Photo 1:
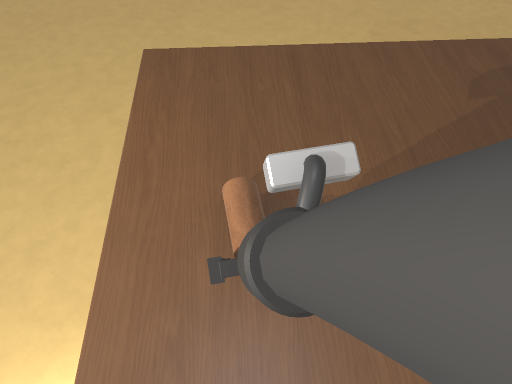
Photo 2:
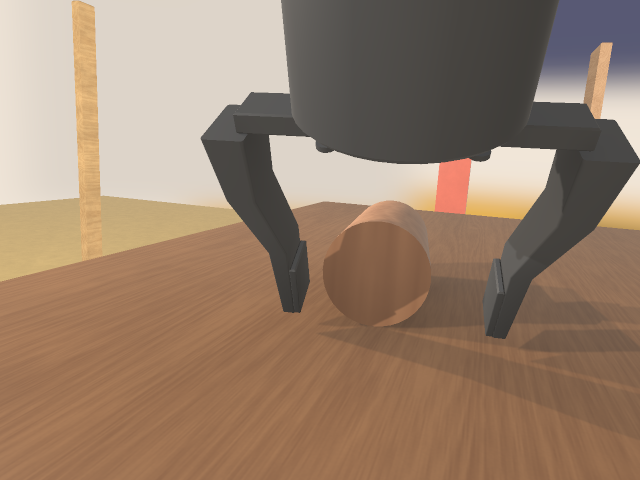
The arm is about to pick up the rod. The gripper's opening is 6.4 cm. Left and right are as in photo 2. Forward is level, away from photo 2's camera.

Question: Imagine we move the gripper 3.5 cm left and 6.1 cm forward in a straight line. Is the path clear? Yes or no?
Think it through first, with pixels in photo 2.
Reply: Path of the gripper's tip: [391, 307] to [301, 262]
Height above the table: 1.0 cm to 1.0 cm
After 2.9 cm, a finger hits the rod at [429, 268].
Answer: No
